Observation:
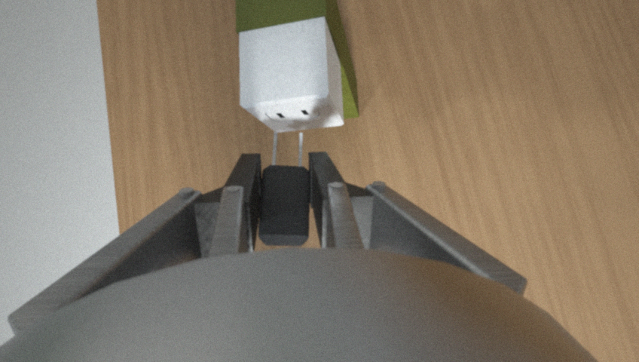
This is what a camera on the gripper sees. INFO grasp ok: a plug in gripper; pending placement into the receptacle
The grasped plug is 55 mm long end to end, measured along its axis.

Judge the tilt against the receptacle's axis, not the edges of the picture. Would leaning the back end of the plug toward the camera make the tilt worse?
Yes

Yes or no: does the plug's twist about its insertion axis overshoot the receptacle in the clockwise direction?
Yes

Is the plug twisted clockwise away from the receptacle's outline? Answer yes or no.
Yes

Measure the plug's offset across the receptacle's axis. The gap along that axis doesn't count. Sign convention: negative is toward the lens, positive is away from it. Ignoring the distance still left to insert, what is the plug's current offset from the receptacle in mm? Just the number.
4

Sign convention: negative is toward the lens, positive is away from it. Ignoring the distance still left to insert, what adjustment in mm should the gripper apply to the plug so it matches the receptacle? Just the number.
-4

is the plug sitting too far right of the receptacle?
no

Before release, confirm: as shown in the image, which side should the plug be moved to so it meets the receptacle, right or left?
Right

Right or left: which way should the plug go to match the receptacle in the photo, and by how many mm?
Right, 3 mm

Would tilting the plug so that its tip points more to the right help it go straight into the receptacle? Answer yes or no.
no
